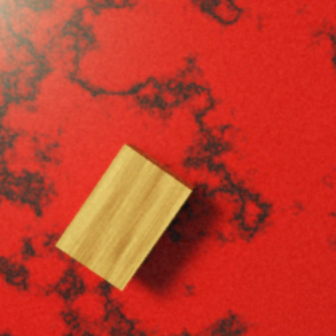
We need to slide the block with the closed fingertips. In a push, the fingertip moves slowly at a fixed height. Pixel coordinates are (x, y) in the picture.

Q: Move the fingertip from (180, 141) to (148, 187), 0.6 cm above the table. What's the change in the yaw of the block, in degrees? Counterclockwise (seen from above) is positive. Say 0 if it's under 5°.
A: 0

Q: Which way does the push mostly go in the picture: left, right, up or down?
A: down
